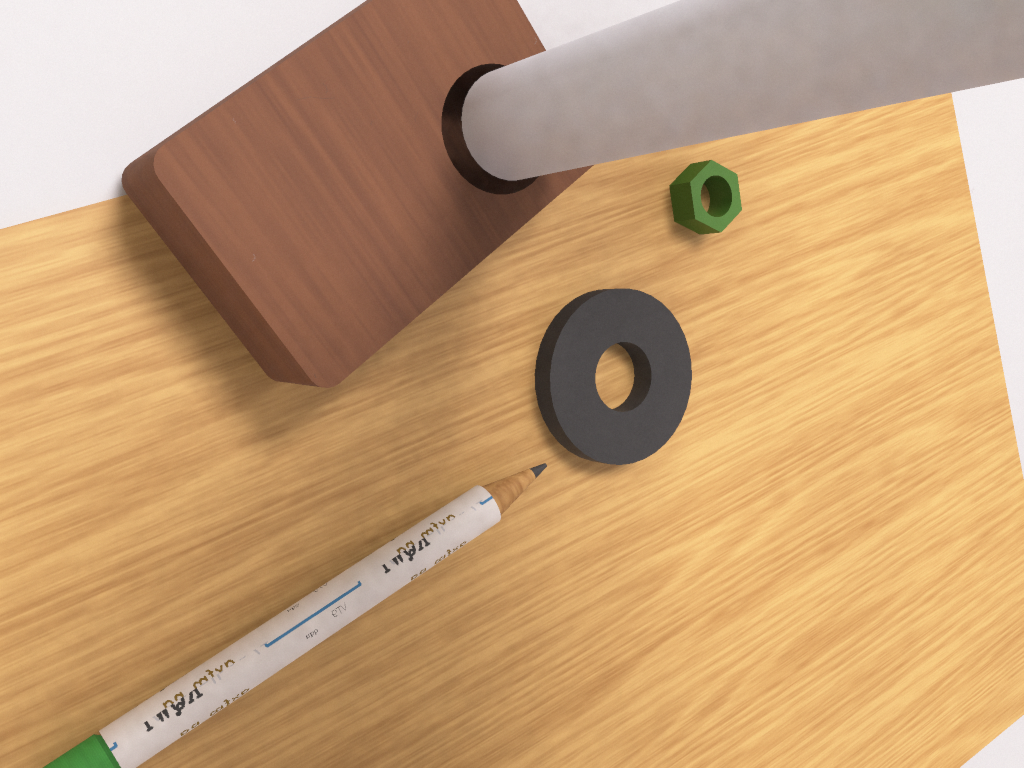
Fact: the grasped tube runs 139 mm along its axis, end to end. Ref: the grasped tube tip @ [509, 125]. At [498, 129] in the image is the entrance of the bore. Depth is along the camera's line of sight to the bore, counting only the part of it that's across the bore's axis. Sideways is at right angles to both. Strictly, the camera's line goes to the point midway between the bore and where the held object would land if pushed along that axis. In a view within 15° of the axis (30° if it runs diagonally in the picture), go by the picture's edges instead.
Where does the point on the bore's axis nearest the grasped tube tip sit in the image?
[501, 128]

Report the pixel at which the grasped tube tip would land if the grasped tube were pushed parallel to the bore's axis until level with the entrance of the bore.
[506, 126]

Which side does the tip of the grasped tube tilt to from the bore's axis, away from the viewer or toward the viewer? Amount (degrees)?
away, 0.1°

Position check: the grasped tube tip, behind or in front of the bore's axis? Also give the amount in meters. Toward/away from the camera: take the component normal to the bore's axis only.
behind, 0.0021 m

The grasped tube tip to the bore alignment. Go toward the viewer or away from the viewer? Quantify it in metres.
toward, 0.0021 m

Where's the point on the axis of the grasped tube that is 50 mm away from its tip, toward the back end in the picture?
[664, 80]

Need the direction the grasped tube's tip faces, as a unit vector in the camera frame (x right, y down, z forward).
[-0.52, -0.05, 0.85]

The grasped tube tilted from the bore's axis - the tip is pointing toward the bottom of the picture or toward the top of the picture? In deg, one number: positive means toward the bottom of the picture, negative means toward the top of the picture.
-0.2

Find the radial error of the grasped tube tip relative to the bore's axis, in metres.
0.0021 m
